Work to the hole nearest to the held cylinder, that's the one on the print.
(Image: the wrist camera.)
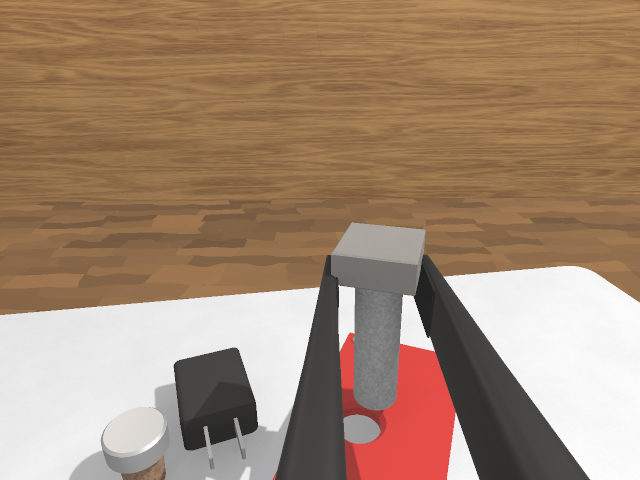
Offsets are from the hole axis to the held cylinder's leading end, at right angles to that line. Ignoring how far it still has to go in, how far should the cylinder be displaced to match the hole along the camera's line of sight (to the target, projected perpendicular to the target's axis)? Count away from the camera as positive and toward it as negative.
-7.7 mm

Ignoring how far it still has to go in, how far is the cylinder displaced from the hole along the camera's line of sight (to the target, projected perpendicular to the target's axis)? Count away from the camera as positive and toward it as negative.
+7.7 mm

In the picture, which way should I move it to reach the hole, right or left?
left
